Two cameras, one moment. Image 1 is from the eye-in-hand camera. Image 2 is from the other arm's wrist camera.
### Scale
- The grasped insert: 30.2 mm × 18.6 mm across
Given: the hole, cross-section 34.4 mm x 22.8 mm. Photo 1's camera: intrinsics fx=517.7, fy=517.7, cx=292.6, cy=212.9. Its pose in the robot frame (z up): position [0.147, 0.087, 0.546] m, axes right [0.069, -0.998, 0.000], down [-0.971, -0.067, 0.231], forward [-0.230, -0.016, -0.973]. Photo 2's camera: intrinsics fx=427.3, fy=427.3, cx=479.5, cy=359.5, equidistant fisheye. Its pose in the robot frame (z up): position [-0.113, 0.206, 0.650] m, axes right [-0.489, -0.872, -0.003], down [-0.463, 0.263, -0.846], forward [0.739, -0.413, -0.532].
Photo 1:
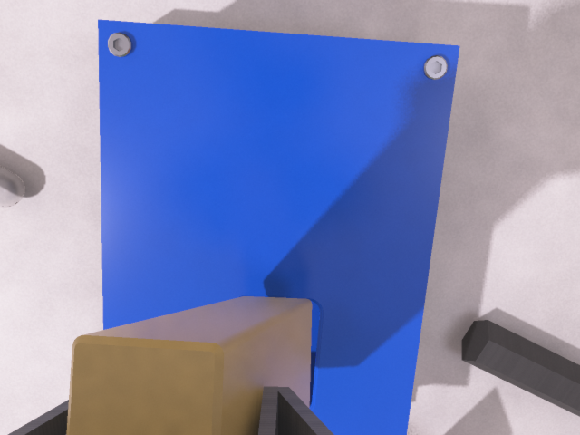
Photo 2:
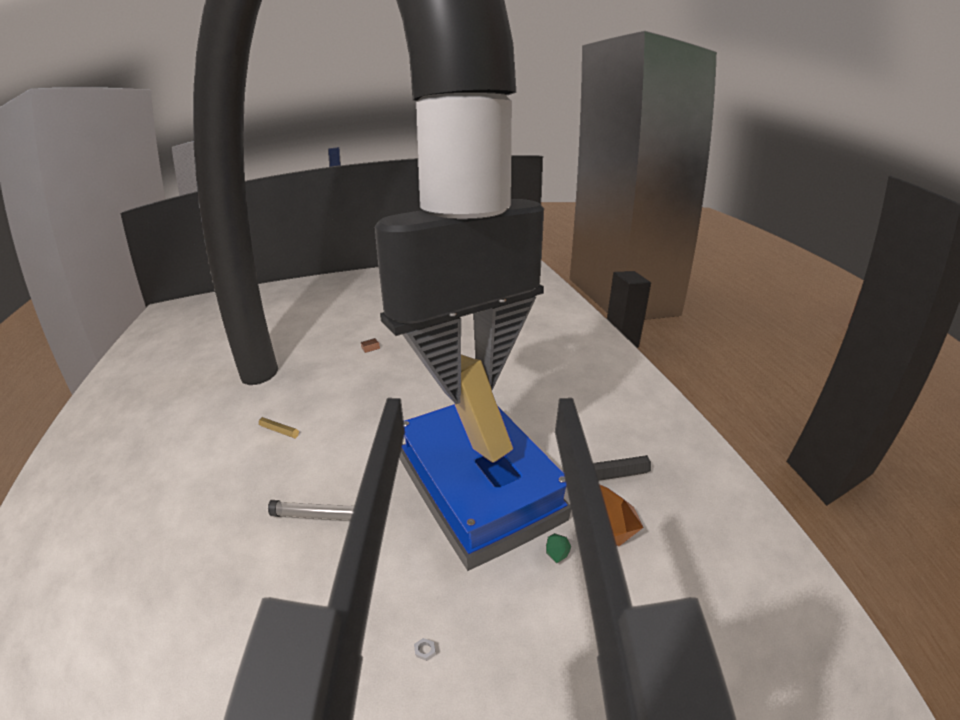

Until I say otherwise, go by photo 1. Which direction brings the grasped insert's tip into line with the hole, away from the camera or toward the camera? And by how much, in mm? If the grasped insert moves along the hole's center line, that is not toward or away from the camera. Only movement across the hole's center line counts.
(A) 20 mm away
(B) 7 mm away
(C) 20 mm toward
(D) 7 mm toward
B

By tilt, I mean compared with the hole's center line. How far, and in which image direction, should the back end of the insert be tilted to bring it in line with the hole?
11° to the right

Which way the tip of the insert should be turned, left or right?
It should be turned to the left.

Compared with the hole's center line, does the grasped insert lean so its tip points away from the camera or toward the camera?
Away

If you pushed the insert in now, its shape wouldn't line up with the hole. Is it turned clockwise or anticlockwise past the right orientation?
It's turned anticlockwise past it.

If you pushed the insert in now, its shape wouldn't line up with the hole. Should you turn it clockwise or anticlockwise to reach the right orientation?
Turn it clockwise.
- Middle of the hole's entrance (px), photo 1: [274, 357]
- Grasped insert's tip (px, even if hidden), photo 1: [274, 358]
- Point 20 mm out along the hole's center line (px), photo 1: [272, 399]
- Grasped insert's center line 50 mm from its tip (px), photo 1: [206, 417]
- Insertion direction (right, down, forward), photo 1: [0.00, -0.23, 0.97]
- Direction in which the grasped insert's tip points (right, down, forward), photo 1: [0.17, 0.09, 0.98]
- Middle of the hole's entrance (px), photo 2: [497, 467]
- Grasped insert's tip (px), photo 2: [492, 449]
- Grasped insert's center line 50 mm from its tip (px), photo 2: [470, 391]
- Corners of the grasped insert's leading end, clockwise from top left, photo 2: [474, 448], [491, 437], [512, 449], [493, 462]
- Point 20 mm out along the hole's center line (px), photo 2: [498, 448]
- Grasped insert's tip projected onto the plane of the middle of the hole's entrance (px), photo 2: [492, 461]
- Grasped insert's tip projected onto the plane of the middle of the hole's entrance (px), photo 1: [275, 334]
